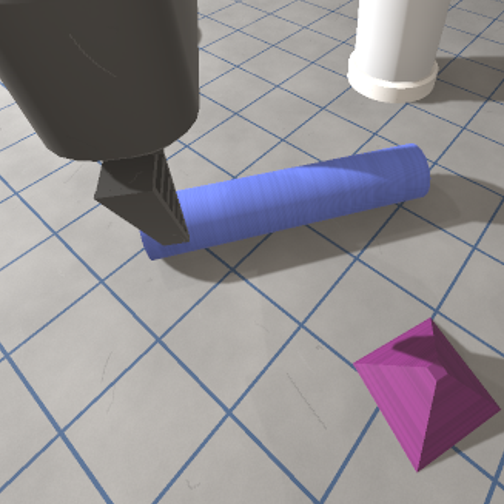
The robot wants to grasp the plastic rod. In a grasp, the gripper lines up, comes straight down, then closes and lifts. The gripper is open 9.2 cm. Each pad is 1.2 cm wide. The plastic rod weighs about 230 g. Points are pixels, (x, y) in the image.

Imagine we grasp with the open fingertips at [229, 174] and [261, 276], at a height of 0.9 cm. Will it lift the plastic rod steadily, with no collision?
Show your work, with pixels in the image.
Way in: clear.
The fingers overlap it by 3.2 cm from their tips.
Width at the pads: 4.1 cm
Once gripped, the pads press on it head-on.
Weight: about 230 g
Center of mass: [290, 197], 3.4 cm horizontally from the middle of where it's gripped
The pads can hold that.
Answer: Yes.
